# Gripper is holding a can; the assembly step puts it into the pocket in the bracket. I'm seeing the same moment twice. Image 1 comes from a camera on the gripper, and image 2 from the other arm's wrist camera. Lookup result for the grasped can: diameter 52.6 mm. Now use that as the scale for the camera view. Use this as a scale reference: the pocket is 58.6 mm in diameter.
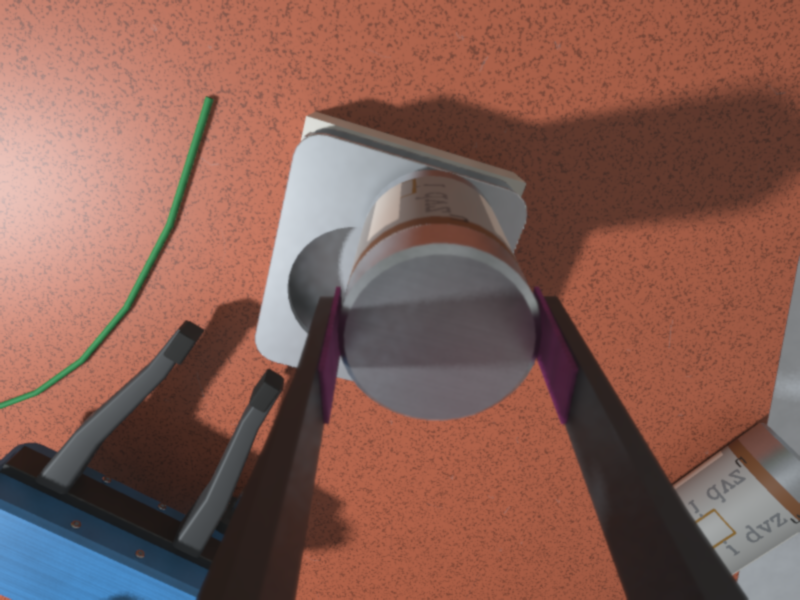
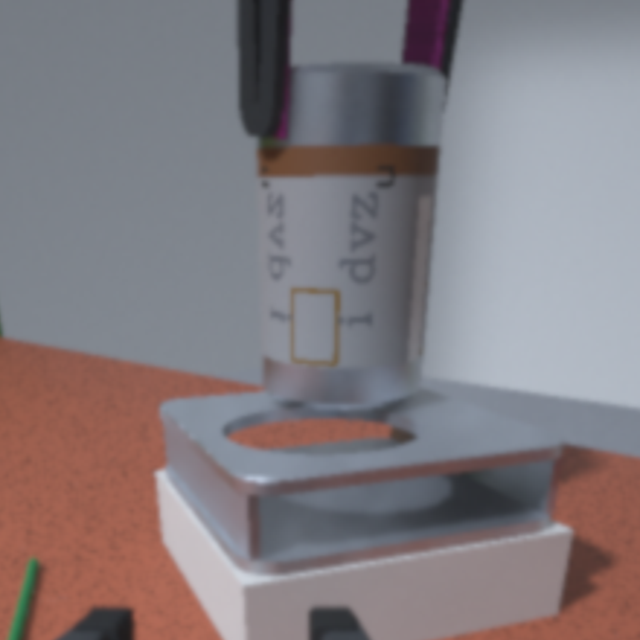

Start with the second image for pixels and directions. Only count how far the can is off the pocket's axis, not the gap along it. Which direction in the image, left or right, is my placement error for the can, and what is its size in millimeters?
Right, 5.9 mm
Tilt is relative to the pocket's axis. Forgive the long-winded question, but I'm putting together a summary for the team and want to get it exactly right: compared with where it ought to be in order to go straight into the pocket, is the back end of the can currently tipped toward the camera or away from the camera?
Toward
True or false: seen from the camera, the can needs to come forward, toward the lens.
True
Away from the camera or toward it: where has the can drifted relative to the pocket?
Away from it
